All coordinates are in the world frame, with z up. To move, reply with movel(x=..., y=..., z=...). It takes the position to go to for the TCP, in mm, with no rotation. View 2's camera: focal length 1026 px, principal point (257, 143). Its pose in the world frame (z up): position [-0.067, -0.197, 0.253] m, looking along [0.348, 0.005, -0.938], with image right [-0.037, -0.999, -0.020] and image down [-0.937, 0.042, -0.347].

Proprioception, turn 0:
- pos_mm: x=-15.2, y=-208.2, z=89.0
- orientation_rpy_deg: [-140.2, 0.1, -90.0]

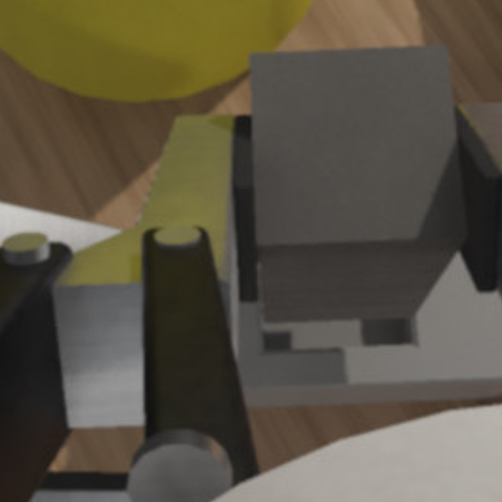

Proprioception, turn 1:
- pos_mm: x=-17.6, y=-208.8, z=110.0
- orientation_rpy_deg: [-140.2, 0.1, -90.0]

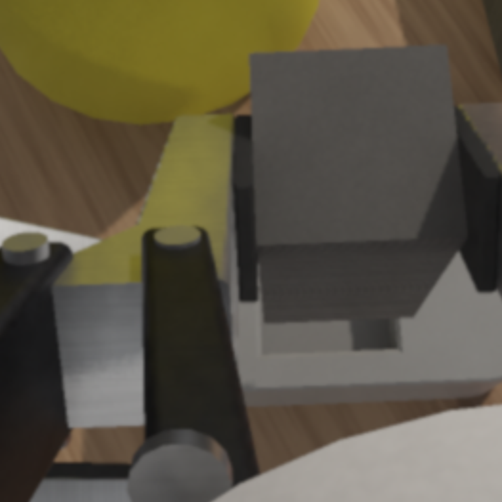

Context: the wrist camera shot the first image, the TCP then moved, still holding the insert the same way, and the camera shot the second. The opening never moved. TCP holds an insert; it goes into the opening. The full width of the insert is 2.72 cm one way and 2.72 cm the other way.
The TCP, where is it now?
x=-17.6, y=-208.8, z=110.0

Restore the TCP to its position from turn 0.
movel(x=-15.2, y=-208.2, z=89.0)

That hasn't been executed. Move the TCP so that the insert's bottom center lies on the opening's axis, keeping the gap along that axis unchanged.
movel(x=-16.7, y=-208.8, z=110.0)
